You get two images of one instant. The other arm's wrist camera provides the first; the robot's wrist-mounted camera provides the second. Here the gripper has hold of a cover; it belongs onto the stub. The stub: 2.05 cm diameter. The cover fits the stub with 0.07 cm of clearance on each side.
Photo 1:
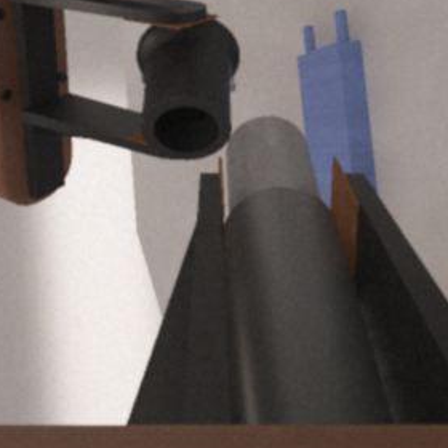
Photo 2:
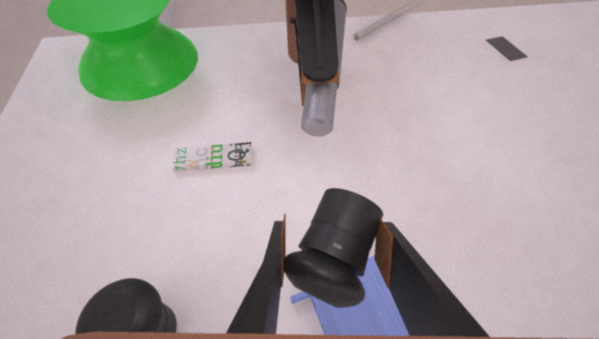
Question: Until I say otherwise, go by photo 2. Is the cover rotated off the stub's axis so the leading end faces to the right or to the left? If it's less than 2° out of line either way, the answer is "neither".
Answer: Right
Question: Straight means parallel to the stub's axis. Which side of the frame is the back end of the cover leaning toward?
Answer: Left
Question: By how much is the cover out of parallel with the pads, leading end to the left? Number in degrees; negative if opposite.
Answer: -24
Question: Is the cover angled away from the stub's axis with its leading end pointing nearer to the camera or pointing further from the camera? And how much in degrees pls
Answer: 1° further
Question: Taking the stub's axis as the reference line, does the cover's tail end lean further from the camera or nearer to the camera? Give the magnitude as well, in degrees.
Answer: 1° nearer
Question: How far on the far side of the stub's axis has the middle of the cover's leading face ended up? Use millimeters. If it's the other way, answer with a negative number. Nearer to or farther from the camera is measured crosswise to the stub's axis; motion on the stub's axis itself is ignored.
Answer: -21
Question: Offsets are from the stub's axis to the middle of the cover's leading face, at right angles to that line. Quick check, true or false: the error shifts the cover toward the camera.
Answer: True
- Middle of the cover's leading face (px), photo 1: [186, 130]
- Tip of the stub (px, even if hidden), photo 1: [266, 148]
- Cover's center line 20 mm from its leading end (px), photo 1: [187, 90]
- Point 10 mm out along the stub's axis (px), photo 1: [263, 129]
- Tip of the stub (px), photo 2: [316, 130]
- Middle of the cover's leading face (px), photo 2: [353, 203]
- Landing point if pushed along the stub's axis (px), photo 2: [358, 114]
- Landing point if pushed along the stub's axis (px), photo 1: [180, 222]
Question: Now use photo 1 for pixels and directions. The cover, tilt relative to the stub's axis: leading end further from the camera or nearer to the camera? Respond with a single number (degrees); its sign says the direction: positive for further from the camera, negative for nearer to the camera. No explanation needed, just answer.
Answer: +18
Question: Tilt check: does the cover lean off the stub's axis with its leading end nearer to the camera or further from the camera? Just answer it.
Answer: Further
